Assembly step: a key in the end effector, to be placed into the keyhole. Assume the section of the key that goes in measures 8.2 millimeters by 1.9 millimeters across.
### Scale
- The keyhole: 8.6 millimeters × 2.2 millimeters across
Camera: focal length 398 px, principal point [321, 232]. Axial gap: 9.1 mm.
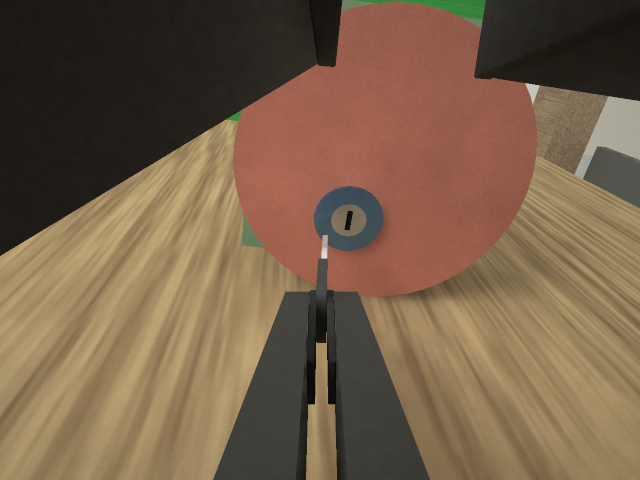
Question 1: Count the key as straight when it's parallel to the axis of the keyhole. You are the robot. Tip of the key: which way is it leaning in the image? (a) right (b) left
a

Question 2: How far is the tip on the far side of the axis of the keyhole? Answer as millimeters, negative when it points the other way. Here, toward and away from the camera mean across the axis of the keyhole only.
2

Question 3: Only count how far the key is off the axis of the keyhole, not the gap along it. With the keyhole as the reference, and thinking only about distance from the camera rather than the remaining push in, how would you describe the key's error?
Further from the camera than the target

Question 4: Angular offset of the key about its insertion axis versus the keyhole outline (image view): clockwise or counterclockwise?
counterclockwise

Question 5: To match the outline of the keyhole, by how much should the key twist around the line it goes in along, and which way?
Clockwise, 8°.

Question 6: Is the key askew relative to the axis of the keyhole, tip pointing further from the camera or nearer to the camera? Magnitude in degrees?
0°
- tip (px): [325, 237]
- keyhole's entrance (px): [348, 220]
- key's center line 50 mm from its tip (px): [321, 320]
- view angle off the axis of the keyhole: 25°
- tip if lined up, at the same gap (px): [350, 230]
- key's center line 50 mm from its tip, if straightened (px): [326, 320]
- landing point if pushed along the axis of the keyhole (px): [325, 227]
